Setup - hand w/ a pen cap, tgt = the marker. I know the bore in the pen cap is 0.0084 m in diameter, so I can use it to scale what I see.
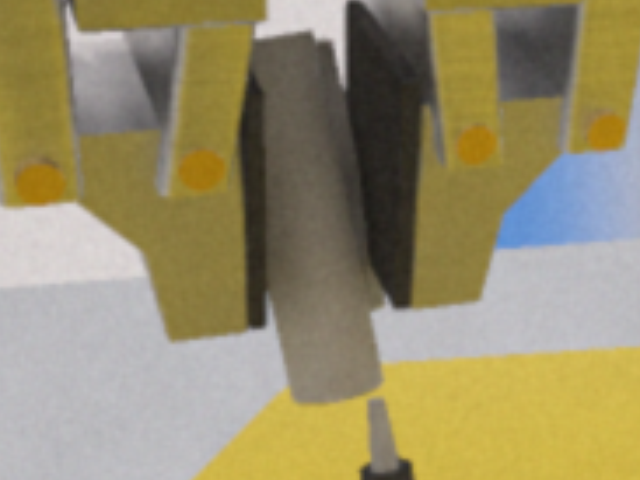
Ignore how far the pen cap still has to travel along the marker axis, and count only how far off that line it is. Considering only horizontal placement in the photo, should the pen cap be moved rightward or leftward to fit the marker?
It should be moved rightward.
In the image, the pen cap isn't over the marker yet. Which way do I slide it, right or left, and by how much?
Right, 4.1 mm
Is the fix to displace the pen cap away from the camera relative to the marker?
No
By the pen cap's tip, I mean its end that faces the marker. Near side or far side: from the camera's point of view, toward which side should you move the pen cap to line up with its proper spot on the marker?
Near side
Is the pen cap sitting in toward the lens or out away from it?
out
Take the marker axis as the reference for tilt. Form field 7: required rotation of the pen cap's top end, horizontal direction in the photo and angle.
Right, 3°
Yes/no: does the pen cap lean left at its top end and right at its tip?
yes
